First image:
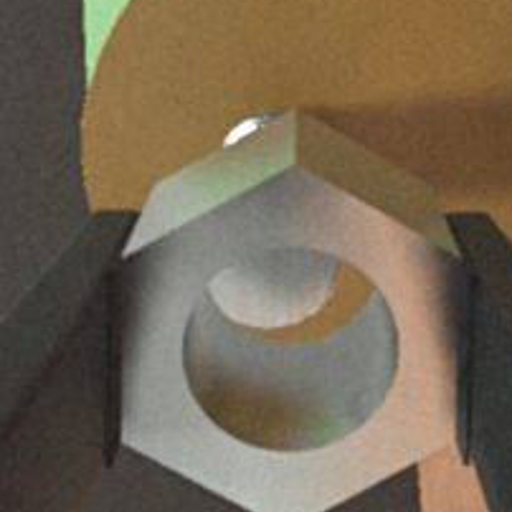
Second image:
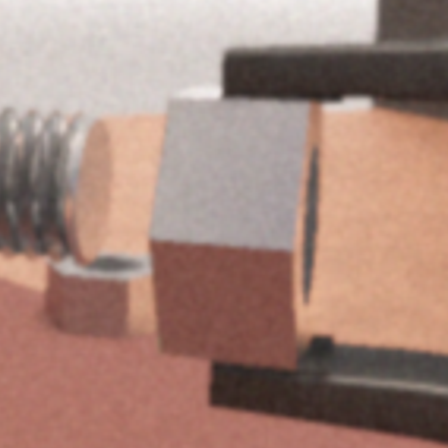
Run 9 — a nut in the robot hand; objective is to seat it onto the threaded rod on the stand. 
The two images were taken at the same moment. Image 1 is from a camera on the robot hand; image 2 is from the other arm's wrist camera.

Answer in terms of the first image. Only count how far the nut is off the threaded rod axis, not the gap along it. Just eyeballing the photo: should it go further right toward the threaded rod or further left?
It should go further left.

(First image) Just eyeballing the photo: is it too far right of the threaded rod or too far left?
It's too far right.

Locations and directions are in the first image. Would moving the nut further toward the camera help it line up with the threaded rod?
No
